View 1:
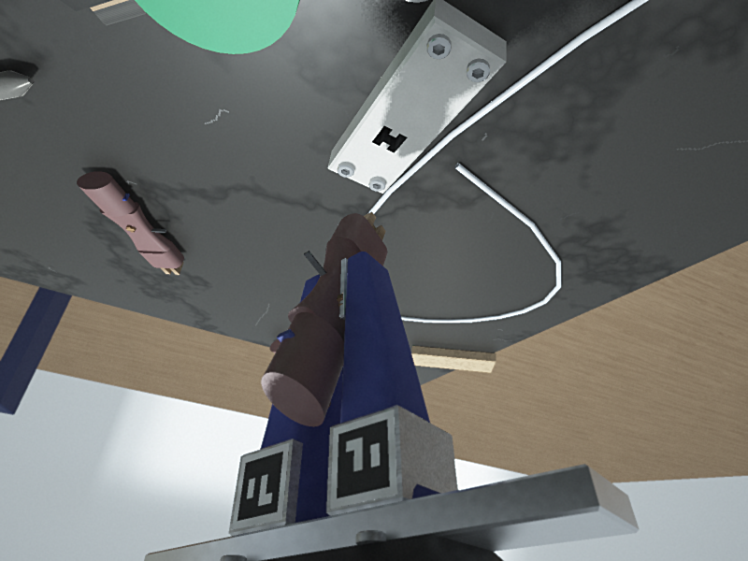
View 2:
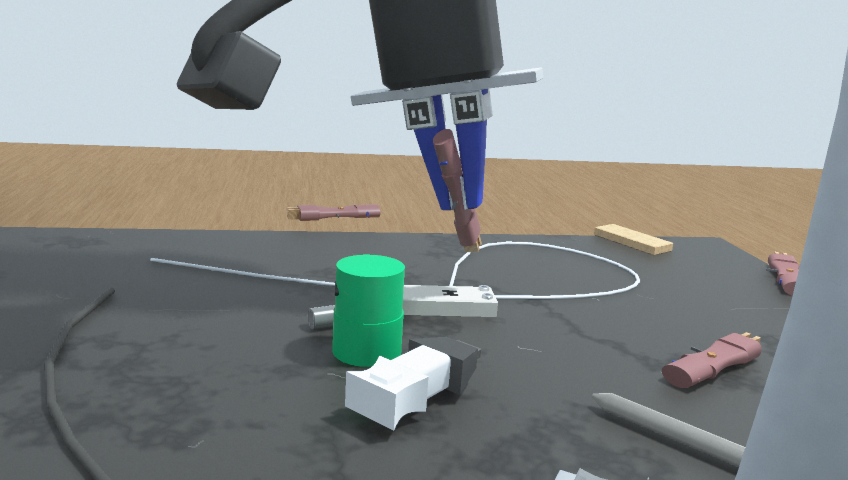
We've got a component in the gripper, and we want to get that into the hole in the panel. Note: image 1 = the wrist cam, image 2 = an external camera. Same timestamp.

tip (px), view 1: (369, 226)
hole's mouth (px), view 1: (389, 139)
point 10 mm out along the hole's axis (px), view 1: (386, 161)
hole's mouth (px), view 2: (450, 292)
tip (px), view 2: (473, 248)
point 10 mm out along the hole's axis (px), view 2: (451, 277)
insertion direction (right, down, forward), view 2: [-0.06, 0.95, 0.29]
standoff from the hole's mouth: 28 mm
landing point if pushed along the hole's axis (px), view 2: (469, 291)
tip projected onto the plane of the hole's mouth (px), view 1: (379, 163)
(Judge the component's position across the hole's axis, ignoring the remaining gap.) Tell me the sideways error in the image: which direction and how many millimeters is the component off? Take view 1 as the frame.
Left, 2 mm
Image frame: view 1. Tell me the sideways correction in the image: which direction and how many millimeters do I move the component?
Right, 2 mm
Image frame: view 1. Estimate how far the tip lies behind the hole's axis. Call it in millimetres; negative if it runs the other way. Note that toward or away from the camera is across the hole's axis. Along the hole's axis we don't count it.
13
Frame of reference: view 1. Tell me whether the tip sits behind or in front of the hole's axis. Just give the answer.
behind
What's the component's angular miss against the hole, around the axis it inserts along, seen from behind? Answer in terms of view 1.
23 degrees clockwise
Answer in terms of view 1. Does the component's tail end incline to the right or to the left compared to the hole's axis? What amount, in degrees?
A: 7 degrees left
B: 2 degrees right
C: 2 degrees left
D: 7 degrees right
A
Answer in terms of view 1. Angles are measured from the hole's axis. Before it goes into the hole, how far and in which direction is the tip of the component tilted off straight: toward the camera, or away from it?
25° away from the camera
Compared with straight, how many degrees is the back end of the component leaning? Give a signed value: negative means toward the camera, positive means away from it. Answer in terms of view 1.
-25°
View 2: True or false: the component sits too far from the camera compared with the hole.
True
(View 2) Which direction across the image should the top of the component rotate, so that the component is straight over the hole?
Right
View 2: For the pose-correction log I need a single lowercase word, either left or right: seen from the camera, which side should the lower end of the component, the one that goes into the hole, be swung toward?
left
